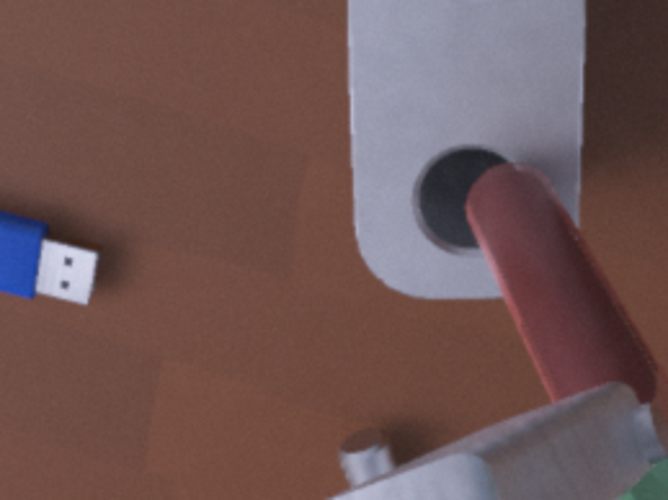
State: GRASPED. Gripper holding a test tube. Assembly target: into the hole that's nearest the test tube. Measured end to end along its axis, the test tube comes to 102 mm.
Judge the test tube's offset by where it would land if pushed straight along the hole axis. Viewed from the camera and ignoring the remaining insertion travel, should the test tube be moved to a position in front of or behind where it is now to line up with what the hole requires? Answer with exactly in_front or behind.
behind
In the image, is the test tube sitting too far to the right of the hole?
Yes
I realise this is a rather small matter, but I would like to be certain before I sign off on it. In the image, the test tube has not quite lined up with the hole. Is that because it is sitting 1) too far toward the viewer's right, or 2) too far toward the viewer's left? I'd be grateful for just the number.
1
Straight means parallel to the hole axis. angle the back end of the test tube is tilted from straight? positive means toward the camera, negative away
-5°
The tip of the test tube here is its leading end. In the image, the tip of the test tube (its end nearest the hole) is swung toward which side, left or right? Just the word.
left
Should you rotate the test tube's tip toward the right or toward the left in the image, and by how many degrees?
Toward the right, 12°
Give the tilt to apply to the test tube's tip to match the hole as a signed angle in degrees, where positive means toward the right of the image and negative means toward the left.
+12°
